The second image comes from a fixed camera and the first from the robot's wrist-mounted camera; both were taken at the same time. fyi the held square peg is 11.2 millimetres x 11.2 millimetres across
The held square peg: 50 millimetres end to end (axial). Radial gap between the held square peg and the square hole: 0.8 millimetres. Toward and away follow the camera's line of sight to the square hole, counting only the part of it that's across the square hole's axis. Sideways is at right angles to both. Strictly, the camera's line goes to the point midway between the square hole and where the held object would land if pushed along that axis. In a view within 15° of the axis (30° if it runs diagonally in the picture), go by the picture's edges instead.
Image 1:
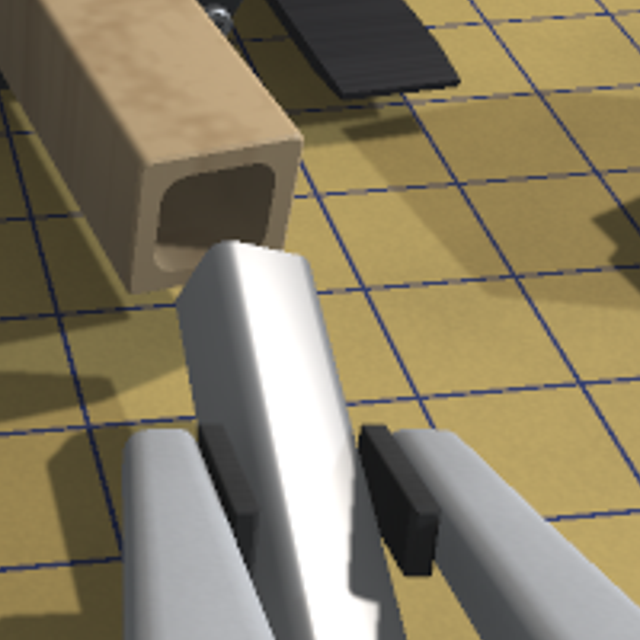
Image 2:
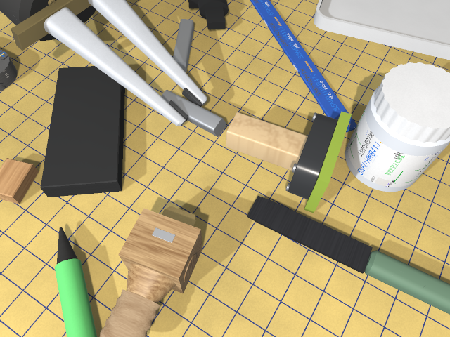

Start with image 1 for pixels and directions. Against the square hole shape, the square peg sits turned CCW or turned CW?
CW

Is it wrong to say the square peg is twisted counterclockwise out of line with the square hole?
Yes

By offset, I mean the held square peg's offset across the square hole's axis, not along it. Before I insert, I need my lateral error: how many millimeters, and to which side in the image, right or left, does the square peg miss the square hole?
1.4 mm, left

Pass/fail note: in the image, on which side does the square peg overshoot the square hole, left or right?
Left

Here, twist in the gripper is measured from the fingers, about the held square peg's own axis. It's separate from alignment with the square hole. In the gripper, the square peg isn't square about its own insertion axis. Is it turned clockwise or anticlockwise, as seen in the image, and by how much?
clockwise, 18°

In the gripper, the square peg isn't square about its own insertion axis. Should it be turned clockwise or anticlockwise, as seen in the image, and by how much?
anticlockwise, 18°

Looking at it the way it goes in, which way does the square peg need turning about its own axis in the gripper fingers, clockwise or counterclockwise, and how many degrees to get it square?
18° counterclockwise

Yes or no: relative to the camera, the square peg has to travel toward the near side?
Yes

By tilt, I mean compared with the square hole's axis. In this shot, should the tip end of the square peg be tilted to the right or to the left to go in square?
It should be tilted to the left.

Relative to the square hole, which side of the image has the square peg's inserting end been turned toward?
Right

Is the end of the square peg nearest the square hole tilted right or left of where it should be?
right
